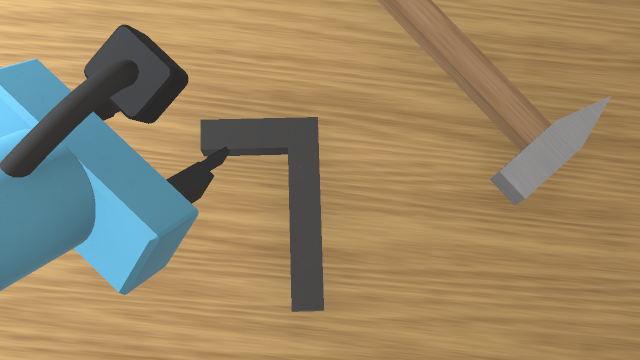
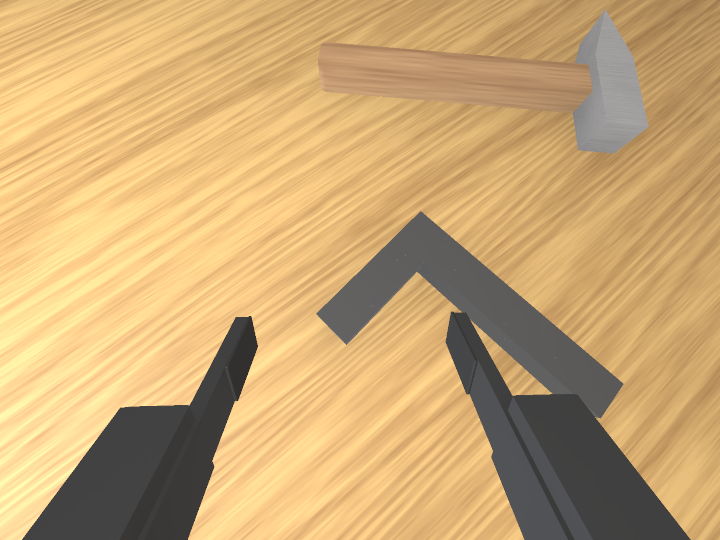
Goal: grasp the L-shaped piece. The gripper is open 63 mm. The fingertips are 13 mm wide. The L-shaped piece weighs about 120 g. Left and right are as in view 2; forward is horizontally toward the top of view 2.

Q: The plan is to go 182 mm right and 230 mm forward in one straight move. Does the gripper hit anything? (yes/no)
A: no
